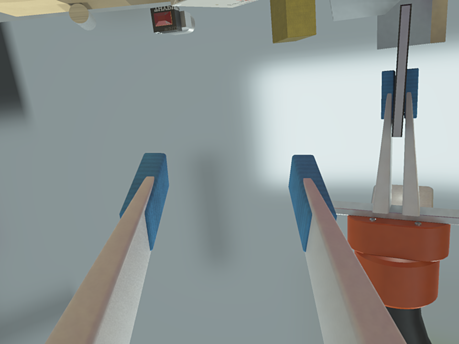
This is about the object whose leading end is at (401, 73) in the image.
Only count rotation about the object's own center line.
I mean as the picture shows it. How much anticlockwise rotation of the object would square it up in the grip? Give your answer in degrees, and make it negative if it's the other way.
2

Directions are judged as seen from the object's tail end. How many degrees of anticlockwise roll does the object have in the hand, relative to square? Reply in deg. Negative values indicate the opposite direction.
2

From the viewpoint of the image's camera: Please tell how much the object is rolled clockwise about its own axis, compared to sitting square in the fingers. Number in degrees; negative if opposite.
2

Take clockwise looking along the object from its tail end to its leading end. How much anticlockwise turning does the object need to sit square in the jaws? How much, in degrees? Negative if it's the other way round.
-2
